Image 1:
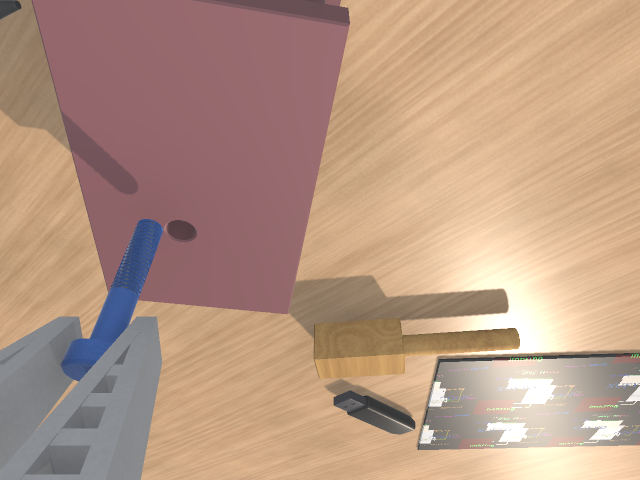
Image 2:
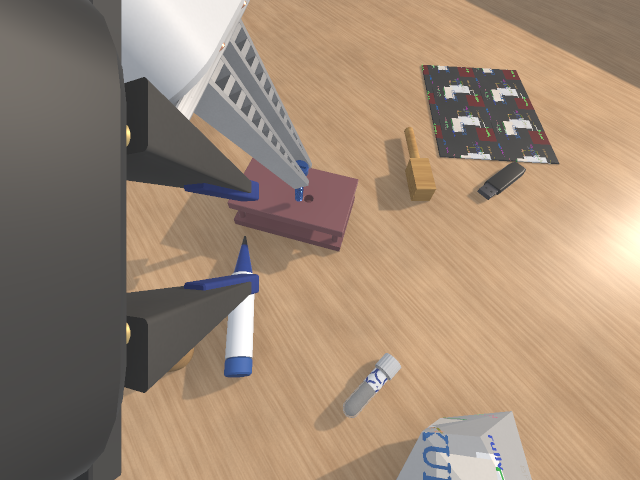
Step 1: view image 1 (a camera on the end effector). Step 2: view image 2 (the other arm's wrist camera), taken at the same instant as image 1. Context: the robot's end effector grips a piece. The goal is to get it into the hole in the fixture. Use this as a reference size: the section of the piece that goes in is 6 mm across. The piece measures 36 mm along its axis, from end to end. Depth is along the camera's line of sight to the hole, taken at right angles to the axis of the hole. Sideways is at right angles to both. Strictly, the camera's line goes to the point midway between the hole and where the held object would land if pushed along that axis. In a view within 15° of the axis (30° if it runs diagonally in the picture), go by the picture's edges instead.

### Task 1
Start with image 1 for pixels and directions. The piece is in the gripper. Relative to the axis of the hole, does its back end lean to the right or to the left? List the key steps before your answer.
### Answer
Tip at [150, 226]
30 mm back along its center line: [103, 347]
If it were straight, that would be at [111, 343]
The difference has a component of 7.2 px to the left
At about 5.73 px/mm, that's 7.2 / 5.73 = 1.3 mm
Its back end leans asin(1.3 / 30) = 2° that way, so its tip points to the right
So: left
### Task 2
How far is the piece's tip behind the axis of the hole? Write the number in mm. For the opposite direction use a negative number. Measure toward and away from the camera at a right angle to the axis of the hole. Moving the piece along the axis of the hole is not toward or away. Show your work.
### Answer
Image 1: tip at [150, 226], hole at [180, 231]
Image 2: tip at [298, 198], hole at [308, 198]
Let g be the gap along the axis, d the offset away from image 1's camera, and s the offset to the right in image 1
s ≈ -6.8 mm
In image 1 it looks 0.7 mm out along the axis: 0.75 g + 0.66 d + 0.02 s = 0.7
In image 2 it looks 0.1 mm out along the axis: 0.62 g - 0.42 d + 0.67 s = 0.1
Solving: g = 4.7 mm, d = -4.1 mm
So: -4.1
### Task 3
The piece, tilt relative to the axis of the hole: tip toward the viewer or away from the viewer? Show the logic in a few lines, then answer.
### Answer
Tip at [150, 226]
30 mm back along its center line: [103, 347]
If it were straight, that would be at [111, 343]
The difference has a component of 6.4 px away from the viewer
At about 2.6 px/mm, that's 6.4 / 2.6 = 2.5 mm
Its back end leans asin(2.5 / 30) = 5° that way, so its tip points toward the viewer
So: toward
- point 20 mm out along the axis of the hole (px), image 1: [162, 298]
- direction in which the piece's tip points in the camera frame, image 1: [0.07, -0.77, 0.63]
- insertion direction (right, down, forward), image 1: [0.00, -0.74, 0.68]
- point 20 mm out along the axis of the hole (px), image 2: [308, 180]
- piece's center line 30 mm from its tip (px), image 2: [299, 172]
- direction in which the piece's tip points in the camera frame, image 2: [-0.08, 0.43, 0.90]
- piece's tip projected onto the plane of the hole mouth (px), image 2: [299, 202]
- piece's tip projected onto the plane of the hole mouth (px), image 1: [155, 212]
